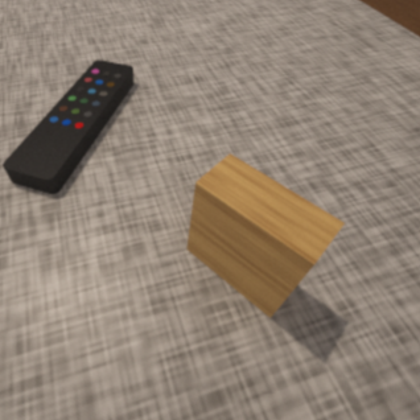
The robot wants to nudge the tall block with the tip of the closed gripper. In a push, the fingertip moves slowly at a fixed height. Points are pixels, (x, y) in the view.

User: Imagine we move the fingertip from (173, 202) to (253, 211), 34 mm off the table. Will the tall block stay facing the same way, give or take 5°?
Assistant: No

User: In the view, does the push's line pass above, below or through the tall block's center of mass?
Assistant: Above it

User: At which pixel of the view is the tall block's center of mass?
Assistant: (250, 238)
